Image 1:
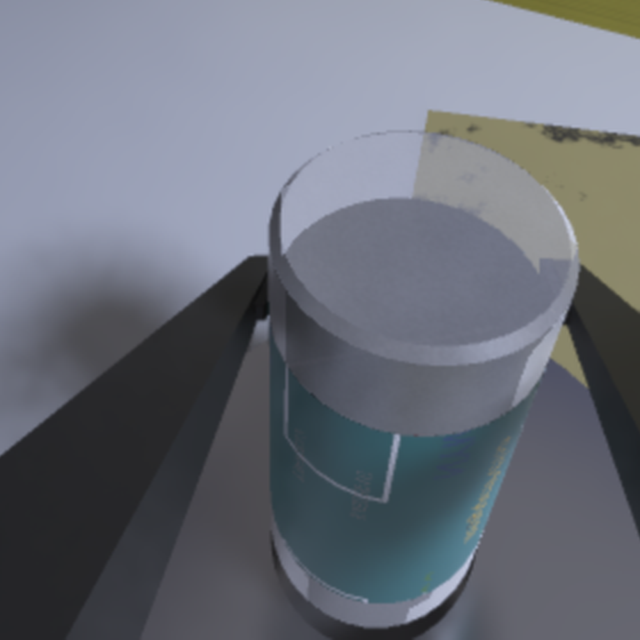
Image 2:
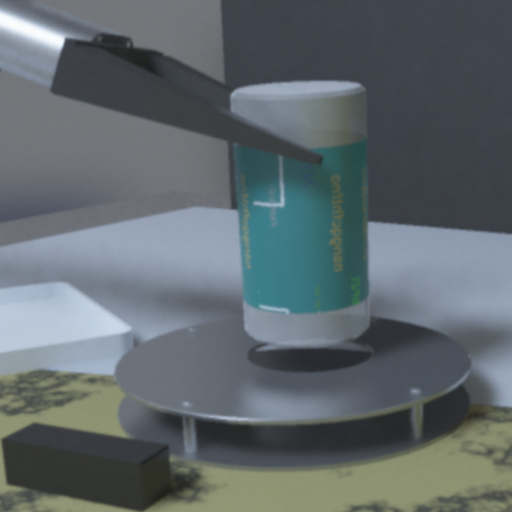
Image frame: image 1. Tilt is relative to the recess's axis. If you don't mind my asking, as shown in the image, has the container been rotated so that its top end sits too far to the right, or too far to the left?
Its top end sits 3° too far to the right.

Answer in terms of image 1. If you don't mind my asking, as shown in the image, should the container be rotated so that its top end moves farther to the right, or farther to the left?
Its top end should move 3° farther to the left.
